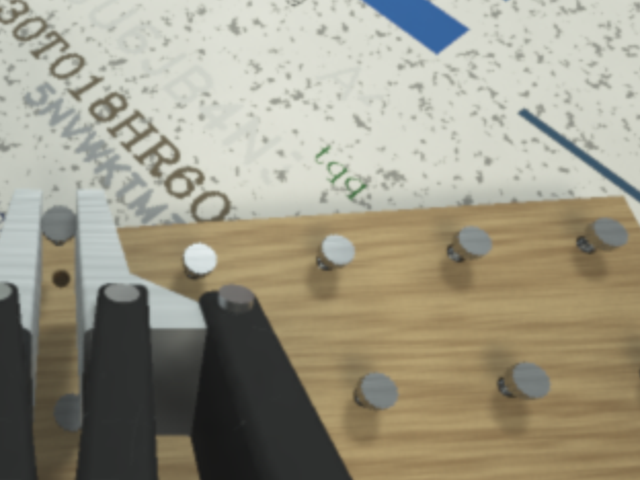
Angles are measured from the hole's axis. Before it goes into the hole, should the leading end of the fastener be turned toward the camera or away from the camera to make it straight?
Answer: toward
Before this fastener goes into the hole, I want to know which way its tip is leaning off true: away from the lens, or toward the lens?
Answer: Away from the lens
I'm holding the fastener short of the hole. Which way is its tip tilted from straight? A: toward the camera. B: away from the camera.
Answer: B
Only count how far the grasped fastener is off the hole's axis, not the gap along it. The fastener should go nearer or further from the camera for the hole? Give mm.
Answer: Nearer, 5.3 mm.
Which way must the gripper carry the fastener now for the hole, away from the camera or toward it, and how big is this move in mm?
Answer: Toward the camera, 5.3 mm.
